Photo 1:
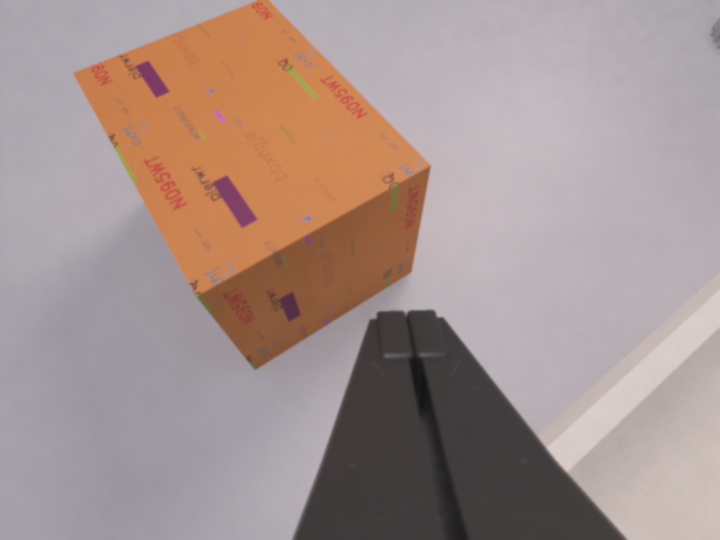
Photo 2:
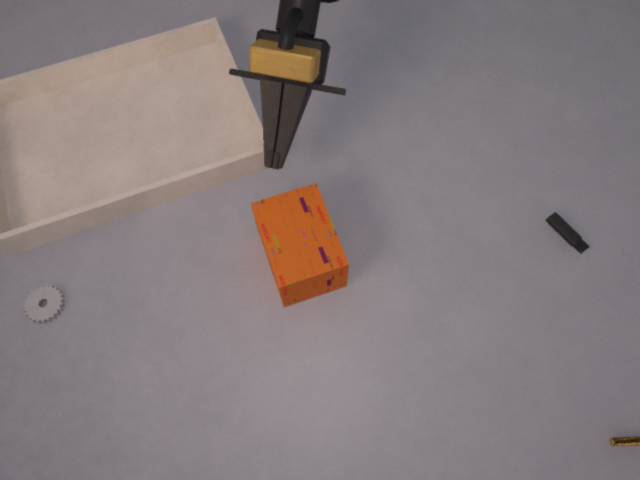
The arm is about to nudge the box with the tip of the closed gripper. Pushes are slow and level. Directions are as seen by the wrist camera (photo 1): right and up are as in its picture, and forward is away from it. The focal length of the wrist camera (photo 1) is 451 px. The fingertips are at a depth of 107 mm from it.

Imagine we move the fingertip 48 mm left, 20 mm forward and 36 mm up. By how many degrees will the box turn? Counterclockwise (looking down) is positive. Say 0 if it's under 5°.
-17

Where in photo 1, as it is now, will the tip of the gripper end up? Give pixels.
[229, 203]

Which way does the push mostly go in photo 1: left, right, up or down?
left
